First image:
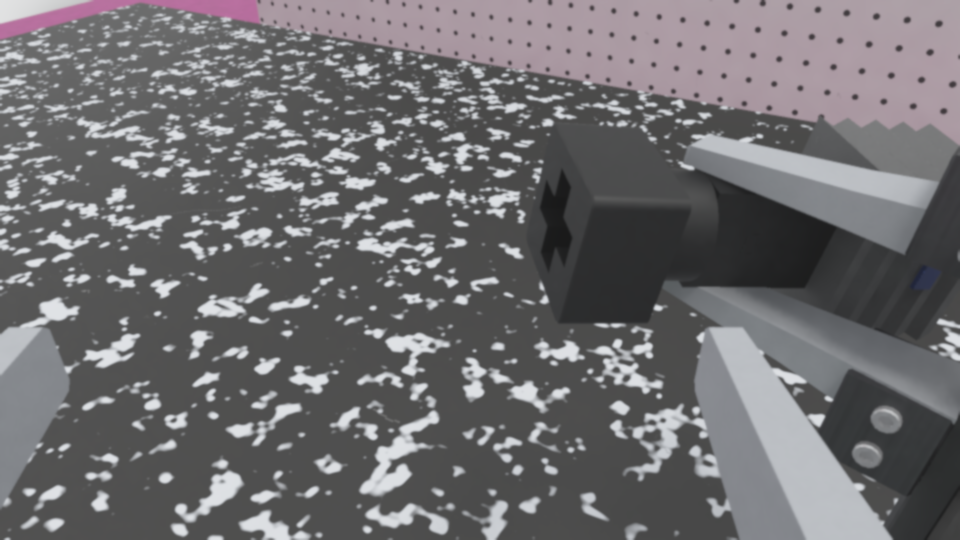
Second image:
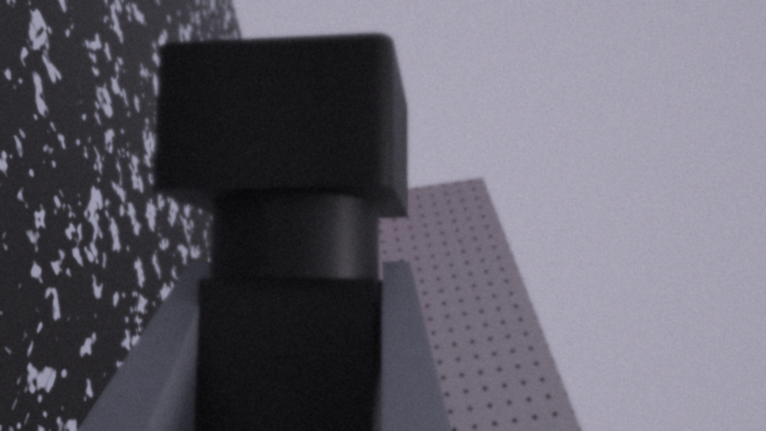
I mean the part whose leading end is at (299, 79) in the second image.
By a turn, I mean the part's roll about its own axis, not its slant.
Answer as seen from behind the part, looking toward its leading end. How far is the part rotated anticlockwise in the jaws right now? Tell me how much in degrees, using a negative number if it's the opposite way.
+6
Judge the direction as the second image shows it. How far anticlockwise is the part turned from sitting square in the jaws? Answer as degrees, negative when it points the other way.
+6
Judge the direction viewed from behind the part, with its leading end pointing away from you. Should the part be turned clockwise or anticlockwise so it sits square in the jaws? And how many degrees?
6° clockwise
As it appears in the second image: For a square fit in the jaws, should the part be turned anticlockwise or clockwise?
clockwise
